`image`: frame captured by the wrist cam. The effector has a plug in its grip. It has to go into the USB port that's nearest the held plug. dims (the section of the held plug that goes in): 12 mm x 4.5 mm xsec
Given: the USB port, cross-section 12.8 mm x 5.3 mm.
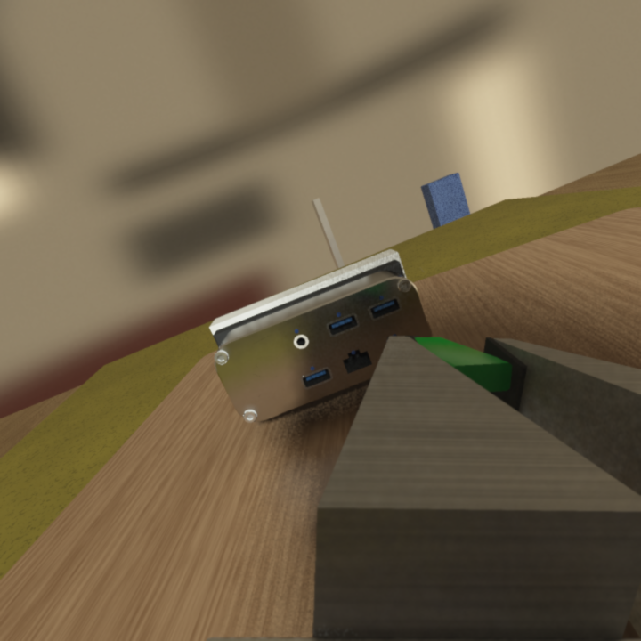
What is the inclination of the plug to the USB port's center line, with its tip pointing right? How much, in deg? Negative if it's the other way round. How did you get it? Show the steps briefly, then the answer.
Tip at (402, 341)
30 mm back along its center line: (444, 361)
If it were straight, that would be at (428, 372)
The difference has a component of 15.9 px right
At about 3.3 px/mm, that's 15.9 / 3.3 = 4.8 mm
Its back end leans asin(4.8 / 30) = 9° that way, so its tip points left
So: -9
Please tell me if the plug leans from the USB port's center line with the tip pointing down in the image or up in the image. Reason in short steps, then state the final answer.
Tip at (402, 341)
30 mm back along its center line: (444, 361)
If it were straight, that would be at (428, 372)
The difference has a component of 10.6 px up in the image
At about 3.17 px/mm, that's 10.6 / 3.17 = 3.3 mm
Its back end leans asin(3.3 / 30) = 6° that way, so its tip points down in the image
So: down
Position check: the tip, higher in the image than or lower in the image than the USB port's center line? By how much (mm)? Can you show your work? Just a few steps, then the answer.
Tip at (402, 341), USB port at (385, 308)
Gap along the axis ≈ 38.3 mm
Pushed straight in, it lands at (380, 316)
Its miss has a component of 7.5 px down in the image
Scale that way ≈ 2.13 px/mm
Offset = 7.5 / 2.13 = 3.5 mm
So: 3.5 mm lower
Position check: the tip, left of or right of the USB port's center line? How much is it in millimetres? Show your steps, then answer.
Tip at (402, 341), USB port at (385, 308)
Gap along the axis ≈ 38.3 mm
Pushed straight in, it lands at (380, 316)
Its miss has a component of 4.4 px left
Scale that way ≈ 2.17 px/mm
Offset = 4.4 / 2.17 = 2.0 mm
So: 2.0 mm left
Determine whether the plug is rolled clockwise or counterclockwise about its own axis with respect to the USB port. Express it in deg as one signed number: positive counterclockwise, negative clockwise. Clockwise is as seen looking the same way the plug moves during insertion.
-23
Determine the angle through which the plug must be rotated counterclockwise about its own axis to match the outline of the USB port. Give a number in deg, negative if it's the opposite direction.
23
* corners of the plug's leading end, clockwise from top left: (386, 336), (417, 335), (416, 347), (386, 348)
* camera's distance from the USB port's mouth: 18.9 cm
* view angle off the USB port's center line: 18 degrees
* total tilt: 11 degrees
